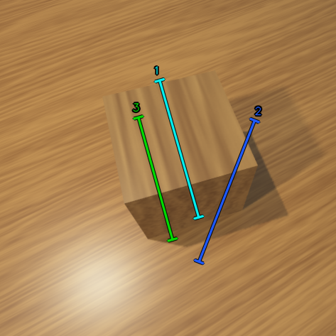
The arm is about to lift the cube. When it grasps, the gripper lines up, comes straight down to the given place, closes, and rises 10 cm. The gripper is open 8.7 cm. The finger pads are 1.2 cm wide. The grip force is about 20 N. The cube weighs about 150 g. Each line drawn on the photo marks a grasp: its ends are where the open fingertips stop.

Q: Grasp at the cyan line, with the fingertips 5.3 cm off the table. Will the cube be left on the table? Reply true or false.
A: false
